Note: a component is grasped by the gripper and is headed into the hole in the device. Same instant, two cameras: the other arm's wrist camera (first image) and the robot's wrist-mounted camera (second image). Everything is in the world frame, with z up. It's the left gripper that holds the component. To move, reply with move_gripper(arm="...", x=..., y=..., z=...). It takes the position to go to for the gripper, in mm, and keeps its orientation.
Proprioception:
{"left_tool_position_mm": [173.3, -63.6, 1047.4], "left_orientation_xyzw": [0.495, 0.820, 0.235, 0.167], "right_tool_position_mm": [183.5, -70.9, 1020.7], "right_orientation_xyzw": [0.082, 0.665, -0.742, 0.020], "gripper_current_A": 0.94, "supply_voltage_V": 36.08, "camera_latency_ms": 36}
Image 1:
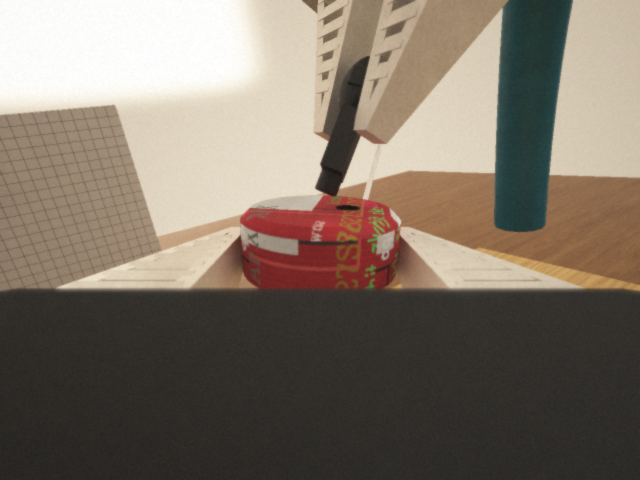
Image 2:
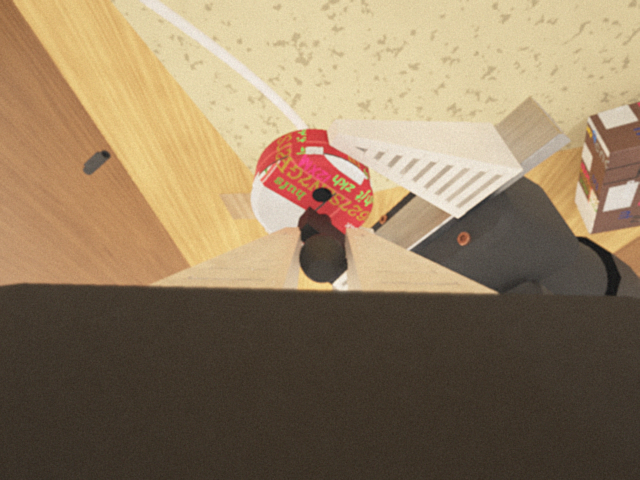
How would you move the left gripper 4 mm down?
move_gripper(arm="left", x=173.3, y=-63.6, z=1043.4)
